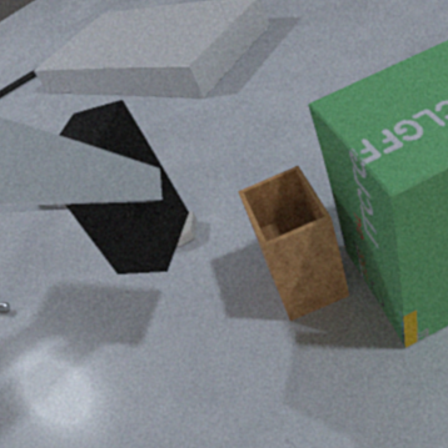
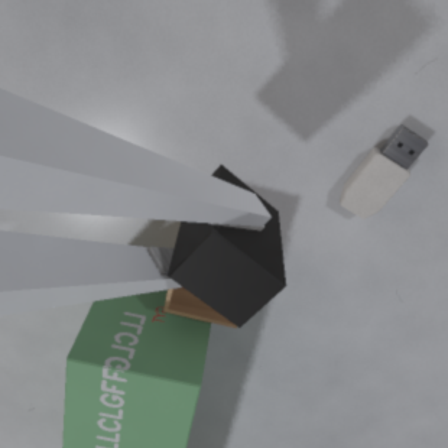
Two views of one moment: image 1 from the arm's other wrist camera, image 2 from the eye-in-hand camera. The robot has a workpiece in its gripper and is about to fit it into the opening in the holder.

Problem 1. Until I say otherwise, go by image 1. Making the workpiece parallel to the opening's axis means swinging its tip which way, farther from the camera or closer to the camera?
farther

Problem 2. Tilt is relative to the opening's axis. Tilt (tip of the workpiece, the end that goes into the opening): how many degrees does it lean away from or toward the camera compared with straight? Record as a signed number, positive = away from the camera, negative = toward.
-2°

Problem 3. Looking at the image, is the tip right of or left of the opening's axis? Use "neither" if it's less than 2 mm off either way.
left

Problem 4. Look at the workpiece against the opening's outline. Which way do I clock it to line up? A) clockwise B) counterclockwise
B

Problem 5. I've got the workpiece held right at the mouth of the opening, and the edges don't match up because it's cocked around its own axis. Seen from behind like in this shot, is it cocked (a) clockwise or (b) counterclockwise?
a

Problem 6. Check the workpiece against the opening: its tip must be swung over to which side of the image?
Left

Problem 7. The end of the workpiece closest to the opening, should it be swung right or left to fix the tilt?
It should be swung left.
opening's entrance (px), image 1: (282, 203)
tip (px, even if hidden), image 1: (154, 244)
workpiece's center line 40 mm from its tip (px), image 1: (90, 147)
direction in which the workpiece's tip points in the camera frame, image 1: [0.49, 0.70, 0.52]
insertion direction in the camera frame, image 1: [0.44, 0.70, 0.56]
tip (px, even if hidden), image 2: (232, 206)
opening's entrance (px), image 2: (206, 297)
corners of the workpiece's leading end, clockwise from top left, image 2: (221, 165), (276, 210), (241, 244), (187, 202)
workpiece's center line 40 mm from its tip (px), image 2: (227, 270)
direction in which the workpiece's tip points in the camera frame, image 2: [0.05, -0.50, 0.86]
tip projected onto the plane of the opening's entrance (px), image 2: (233, 200)
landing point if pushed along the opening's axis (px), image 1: (160, 254)

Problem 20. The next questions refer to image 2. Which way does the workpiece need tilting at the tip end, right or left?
Right

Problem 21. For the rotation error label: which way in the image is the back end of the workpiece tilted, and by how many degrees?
Right, 2°
